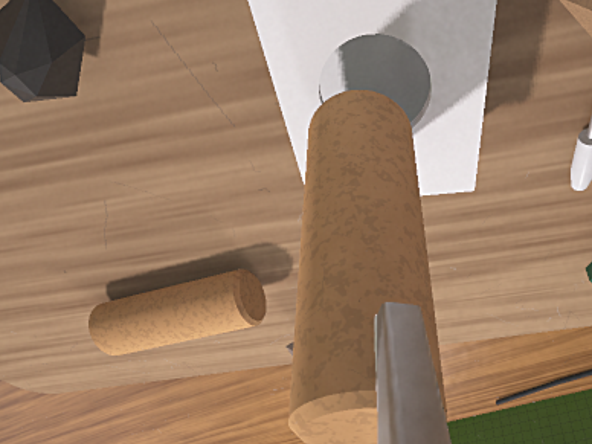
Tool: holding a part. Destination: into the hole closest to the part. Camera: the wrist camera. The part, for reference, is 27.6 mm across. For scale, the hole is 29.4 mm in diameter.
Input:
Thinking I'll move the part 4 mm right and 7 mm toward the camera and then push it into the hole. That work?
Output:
No. Tilt the part's tail end 2 degrees away from the camera, pivoting on its leading end. Then make that move, and slide it straight in.
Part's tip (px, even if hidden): (360, 135)
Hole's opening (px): (375, 93)
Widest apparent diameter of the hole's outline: 113 px
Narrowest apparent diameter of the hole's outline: 107 px
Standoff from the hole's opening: 7 mm
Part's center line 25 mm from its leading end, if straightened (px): (363, 203)
